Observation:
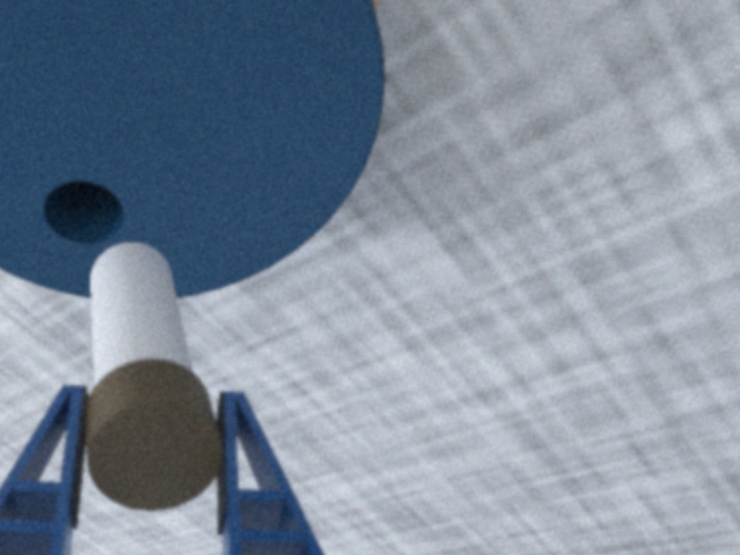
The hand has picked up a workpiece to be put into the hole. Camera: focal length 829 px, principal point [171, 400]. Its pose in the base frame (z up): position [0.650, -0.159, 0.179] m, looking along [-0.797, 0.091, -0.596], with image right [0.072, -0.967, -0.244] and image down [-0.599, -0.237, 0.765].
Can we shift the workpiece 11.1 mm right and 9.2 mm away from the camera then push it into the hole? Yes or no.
No. That move goes the wrong way. Tilt the workpiece's tail end 4.1 degrees left and 20.0 degrees away from the camera, pivoting on its leading end. Shift the workpiece 11.1 mm left and 9.2 mm away from the camera. Then guide it straight in.
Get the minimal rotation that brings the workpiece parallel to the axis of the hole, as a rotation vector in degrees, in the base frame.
[-6, -19, -4]
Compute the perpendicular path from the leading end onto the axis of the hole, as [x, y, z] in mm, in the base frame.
[-8.4, 11.3, 2.6]
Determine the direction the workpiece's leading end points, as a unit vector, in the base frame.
[-0.34, 0.30, -0.89]
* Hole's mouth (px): [83, 213]
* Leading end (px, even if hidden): [130, 278]
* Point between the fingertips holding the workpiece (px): [153, 401]
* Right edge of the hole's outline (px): [123, 218]
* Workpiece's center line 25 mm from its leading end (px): [139, 341]
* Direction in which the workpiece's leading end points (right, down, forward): [-0.10, -0.55, 0.83]
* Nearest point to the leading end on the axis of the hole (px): [72, 304]
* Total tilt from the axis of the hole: 20.4 degrees
